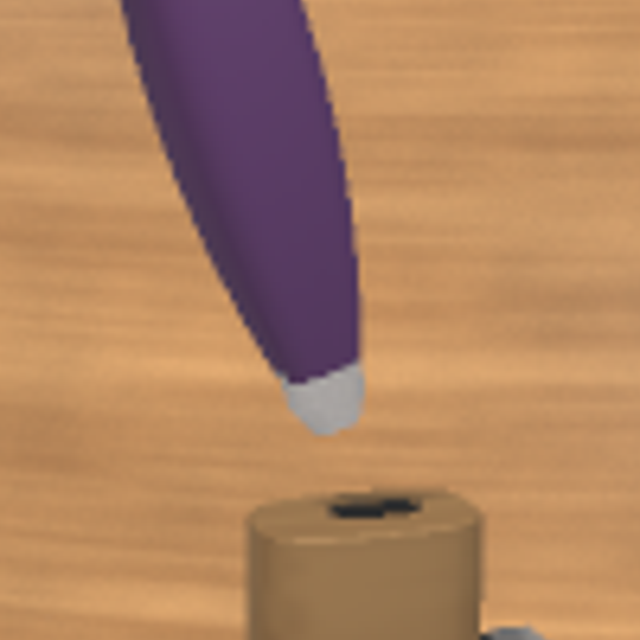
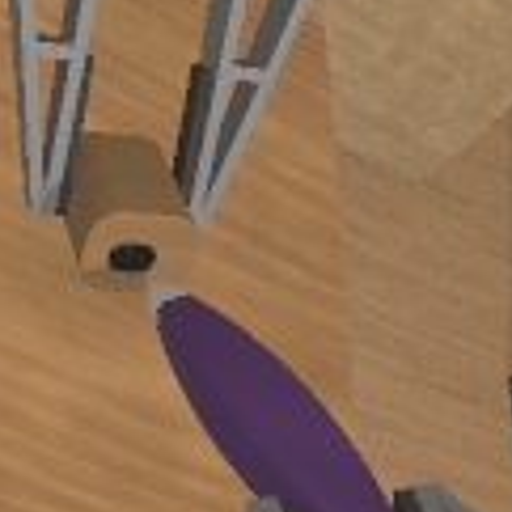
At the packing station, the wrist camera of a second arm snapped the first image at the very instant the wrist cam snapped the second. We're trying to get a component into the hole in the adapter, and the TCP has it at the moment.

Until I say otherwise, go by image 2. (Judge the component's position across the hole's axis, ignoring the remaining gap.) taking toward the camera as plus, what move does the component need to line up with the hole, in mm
+2 mm
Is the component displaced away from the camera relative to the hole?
Yes
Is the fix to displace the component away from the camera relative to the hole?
No
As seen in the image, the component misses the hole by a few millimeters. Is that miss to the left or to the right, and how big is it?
To the right, 2 mm
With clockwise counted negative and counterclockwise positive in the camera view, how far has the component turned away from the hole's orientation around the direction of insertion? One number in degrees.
+12°
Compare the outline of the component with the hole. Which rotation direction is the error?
Counterclockwise
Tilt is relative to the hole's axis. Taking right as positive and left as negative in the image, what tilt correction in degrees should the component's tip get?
13°
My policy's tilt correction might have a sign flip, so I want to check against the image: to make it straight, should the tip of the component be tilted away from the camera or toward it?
The tip should be tilted away from the camera.
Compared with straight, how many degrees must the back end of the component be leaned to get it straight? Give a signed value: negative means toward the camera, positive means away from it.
-8°
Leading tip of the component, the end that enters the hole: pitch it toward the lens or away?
Away
